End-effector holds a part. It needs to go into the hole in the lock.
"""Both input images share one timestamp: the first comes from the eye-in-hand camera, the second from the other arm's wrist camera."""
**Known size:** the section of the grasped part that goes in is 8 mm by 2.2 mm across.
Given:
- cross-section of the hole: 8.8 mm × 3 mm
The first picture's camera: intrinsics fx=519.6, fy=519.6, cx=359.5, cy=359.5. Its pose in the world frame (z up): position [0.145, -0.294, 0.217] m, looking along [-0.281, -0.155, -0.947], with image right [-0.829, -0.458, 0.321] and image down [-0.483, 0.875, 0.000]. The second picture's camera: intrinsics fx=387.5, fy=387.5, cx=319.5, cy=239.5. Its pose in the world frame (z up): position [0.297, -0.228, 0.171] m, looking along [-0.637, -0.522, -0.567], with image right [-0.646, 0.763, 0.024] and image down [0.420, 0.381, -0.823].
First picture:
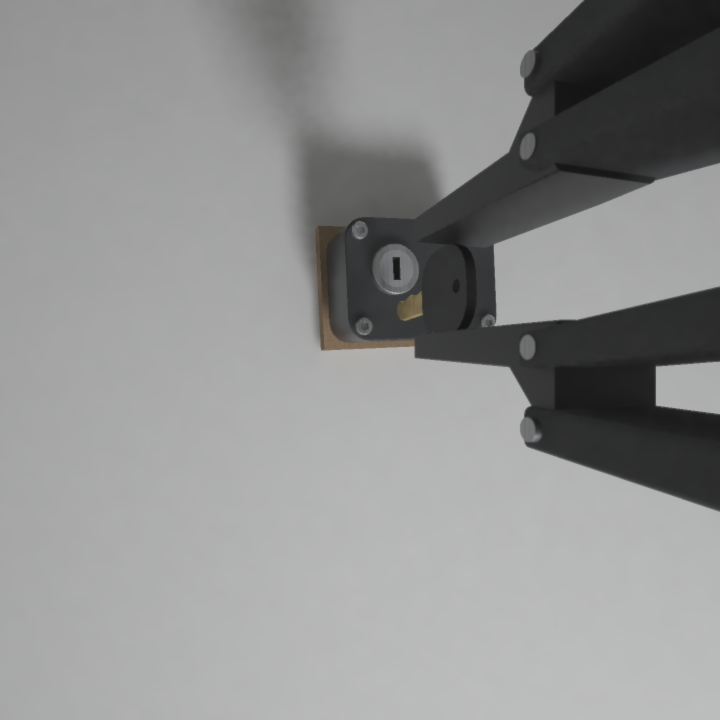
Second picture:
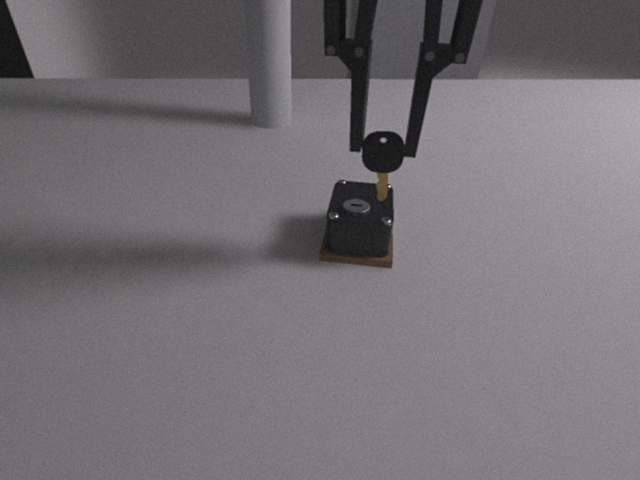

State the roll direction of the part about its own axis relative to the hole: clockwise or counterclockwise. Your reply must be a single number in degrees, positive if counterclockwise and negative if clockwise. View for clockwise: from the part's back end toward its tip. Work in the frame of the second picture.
-3

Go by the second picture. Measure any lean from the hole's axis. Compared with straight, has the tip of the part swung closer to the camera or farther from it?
closer

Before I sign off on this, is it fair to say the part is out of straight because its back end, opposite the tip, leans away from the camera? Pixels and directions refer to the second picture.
Yes

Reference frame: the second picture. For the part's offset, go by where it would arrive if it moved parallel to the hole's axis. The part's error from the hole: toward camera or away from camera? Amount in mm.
Toward camera, 2.5 mm.

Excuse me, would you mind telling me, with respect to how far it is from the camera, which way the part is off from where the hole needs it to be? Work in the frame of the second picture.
Too near the camera

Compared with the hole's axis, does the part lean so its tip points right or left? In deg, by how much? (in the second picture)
4 degrees right

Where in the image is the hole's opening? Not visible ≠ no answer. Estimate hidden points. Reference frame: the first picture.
(396, 268)

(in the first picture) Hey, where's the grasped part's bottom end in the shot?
(399, 310)

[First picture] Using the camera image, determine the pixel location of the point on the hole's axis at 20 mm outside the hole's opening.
(419, 258)

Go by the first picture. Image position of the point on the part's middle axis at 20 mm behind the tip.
(425, 300)

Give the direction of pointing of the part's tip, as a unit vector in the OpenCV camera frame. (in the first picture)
[-0.35, 0.07, 0.93]

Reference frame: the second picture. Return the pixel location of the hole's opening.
(356, 205)

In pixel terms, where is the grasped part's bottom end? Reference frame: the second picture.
(380, 200)

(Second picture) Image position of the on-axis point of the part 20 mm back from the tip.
(381, 172)

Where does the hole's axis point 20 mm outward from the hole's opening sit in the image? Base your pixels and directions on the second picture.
(358, 179)

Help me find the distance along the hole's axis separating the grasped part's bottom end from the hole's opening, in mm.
7.2

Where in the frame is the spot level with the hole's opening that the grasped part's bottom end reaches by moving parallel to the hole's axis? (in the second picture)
(379, 209)

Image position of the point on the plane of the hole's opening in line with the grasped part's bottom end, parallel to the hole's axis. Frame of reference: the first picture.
(392, 312)
